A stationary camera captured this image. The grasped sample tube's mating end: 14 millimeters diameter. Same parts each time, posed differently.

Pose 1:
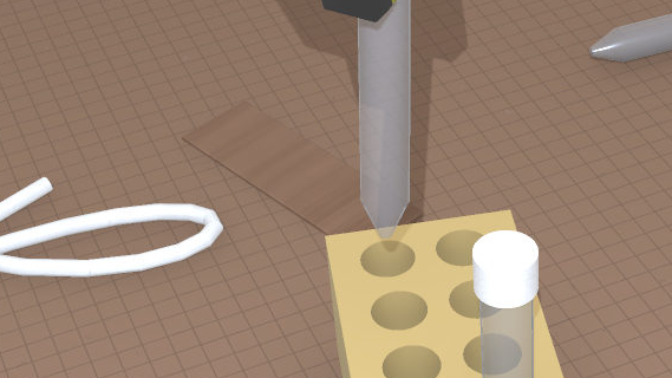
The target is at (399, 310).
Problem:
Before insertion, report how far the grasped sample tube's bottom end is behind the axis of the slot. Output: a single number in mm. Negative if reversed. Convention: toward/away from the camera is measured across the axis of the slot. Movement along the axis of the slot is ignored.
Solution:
4.3
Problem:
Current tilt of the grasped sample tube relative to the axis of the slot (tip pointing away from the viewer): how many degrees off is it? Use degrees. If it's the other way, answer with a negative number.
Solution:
-6
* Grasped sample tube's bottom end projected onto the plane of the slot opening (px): (390, 301)

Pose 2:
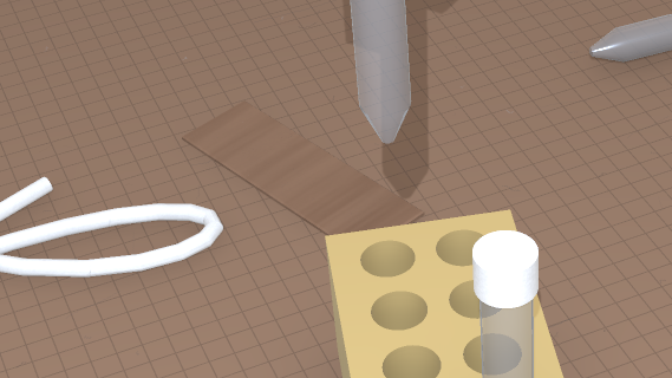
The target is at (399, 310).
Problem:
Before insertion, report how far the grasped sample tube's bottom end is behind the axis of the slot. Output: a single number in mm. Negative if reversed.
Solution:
-0.5
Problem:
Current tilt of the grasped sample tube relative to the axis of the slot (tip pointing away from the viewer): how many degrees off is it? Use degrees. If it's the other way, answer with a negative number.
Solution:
0
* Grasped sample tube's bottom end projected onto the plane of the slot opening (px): (401, 311)

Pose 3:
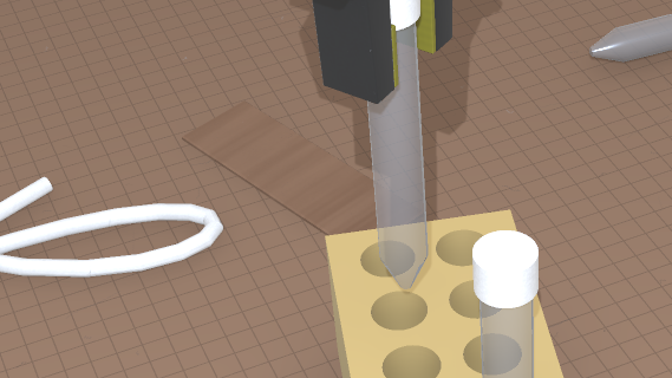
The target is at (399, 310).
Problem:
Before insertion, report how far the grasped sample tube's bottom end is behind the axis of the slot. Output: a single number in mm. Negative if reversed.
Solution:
-1.9
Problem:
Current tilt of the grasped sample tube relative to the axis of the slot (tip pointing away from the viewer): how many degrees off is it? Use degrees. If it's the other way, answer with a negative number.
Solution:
1
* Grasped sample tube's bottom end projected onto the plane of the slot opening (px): (408, 314)

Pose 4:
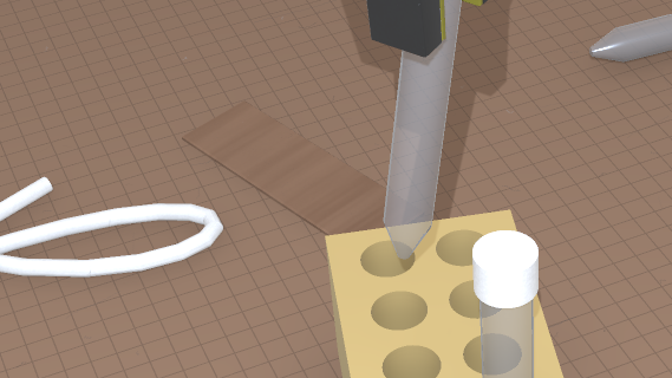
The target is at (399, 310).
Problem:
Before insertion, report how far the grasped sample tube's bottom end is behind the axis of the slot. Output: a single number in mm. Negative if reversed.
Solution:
3.4
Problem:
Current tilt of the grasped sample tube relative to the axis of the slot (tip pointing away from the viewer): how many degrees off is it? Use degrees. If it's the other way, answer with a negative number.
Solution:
-2
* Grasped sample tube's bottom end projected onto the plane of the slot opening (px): (406, 302)

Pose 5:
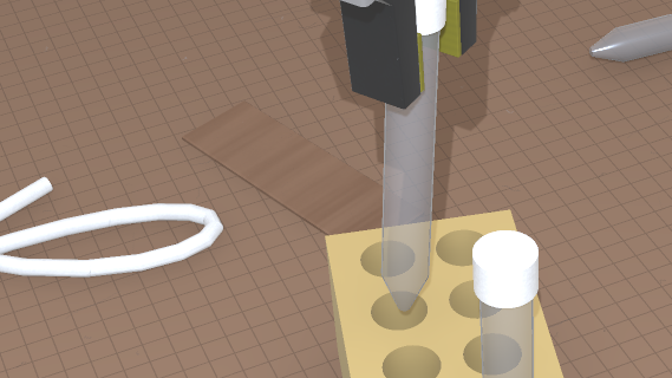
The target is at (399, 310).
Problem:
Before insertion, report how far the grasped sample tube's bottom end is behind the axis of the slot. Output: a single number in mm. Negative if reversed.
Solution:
-1.0
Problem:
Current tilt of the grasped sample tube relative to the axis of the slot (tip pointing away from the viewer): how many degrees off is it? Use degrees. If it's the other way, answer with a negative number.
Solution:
-5
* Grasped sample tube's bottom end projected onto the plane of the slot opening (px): (404, 312)

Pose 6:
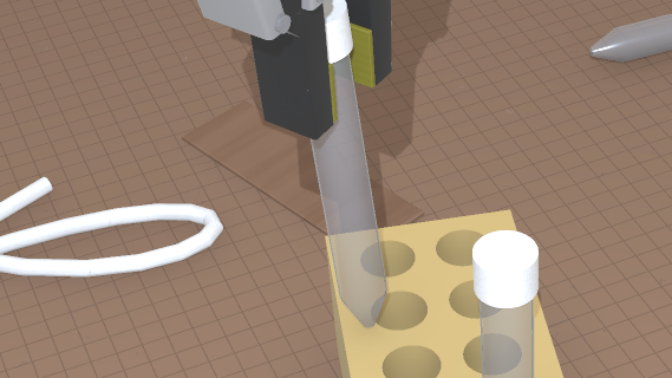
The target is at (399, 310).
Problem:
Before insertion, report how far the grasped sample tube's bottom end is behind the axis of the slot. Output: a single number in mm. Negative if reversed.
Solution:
-4.9
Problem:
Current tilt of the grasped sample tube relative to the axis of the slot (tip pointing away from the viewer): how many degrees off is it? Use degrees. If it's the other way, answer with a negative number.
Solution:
-3
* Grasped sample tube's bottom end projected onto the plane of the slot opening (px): (369, 324)

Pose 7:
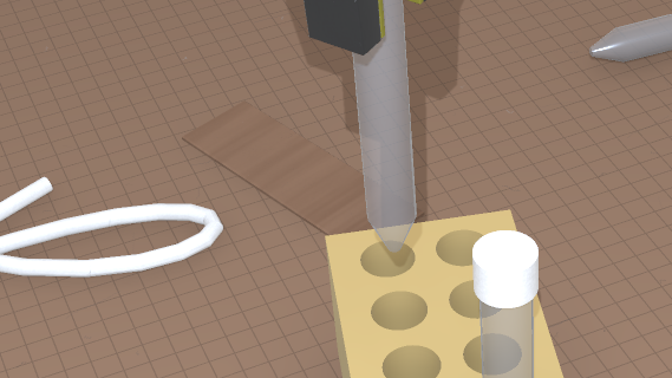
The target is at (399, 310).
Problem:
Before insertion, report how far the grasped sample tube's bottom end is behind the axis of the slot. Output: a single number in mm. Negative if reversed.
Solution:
0.0
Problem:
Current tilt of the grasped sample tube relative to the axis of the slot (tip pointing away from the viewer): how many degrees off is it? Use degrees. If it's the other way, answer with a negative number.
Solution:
0
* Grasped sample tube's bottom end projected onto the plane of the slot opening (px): (399, 310)

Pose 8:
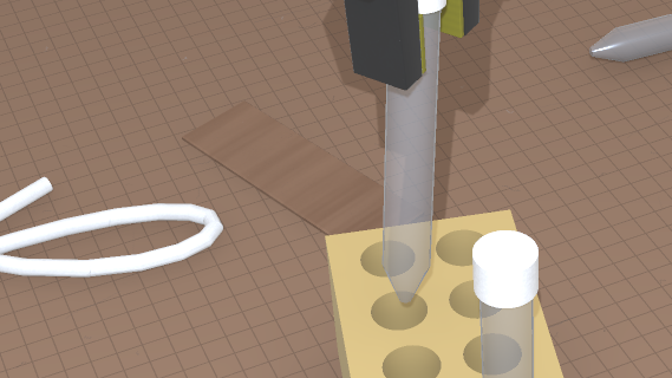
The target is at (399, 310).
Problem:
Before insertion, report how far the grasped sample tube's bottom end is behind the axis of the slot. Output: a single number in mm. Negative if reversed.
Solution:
-1.4
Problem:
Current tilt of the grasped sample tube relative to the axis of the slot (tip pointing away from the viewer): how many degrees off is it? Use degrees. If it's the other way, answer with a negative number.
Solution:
-9
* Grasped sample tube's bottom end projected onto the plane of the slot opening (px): (406, 313)
